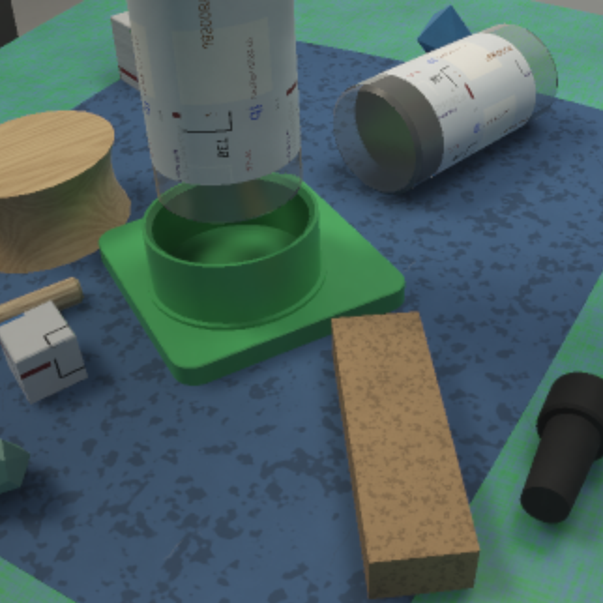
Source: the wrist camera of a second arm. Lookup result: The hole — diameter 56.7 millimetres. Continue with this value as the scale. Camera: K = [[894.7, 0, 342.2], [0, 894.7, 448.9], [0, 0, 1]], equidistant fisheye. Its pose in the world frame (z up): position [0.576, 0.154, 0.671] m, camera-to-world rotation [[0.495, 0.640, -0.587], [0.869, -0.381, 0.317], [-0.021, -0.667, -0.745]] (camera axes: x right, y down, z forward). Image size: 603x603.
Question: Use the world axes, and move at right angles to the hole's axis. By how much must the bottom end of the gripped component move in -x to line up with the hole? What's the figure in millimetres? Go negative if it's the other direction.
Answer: 1.1
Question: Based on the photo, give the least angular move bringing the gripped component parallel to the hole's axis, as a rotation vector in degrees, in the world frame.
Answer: [0, 0, 0]
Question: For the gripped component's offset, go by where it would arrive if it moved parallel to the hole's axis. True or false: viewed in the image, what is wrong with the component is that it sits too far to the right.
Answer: True
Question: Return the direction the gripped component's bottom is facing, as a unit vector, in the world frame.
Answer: [0.00, 0.00, -1.00]
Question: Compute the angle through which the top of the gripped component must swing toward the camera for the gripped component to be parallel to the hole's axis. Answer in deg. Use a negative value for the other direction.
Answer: 0
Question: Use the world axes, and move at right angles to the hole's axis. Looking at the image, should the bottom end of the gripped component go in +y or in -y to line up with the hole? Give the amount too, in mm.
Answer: -y, 0.9 mm
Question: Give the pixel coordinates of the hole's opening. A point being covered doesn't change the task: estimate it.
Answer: (229,214)
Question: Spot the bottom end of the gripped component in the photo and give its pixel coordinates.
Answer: (230,186)
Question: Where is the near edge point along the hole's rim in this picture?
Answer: (234,259)
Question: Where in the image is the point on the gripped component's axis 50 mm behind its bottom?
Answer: (215,55)
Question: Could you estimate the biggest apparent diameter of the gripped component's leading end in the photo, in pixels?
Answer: 134 px
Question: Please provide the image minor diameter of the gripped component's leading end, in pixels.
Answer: 68 px
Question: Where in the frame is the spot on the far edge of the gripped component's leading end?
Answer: (226,154)
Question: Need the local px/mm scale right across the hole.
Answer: 2.8
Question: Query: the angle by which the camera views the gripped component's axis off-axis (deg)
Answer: 59°
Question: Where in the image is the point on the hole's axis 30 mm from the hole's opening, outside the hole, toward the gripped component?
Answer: (221,140)
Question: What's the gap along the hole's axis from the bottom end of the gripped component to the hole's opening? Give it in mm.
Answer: 11.8 mm
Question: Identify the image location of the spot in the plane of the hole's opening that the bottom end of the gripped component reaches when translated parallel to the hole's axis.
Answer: (233,214)
